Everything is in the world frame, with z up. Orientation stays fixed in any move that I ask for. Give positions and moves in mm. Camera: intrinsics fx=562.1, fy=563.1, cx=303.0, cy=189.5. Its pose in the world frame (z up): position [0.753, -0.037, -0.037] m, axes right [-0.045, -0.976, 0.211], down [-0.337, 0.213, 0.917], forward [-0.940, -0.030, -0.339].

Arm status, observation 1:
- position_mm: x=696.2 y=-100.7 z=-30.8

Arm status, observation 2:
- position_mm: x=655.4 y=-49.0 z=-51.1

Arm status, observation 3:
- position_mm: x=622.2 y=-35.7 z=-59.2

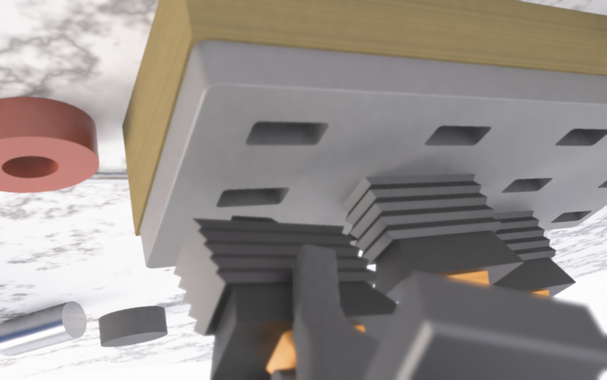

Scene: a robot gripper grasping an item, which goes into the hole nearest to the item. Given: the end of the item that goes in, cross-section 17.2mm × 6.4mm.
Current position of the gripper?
x=622.2 y=-35.7 z=-59.2
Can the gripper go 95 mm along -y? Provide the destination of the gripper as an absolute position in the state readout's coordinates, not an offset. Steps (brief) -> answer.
Now at x=622.2 y=-35.7 z=-59.2
Move by x=0.0 y=-95.0 z=0.0
x: 622.2 + 0.0 = 622.2
y: -35.7 - 95.0 = -130.7
z: -59.2 + 0.0 = -59.2
So: x=622.2 y=-130.7 z=-59.2
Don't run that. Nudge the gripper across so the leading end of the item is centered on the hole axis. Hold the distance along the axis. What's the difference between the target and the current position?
x=-0.5 y=-2.8 z=-0.2
